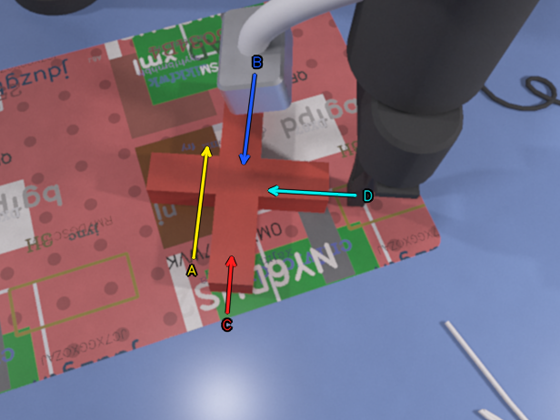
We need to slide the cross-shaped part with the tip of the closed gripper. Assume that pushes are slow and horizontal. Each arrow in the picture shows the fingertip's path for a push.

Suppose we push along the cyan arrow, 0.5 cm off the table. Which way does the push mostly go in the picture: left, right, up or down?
left

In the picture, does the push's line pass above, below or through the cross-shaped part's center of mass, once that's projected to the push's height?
Through it

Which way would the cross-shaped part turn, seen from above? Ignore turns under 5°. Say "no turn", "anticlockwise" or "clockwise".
no turn
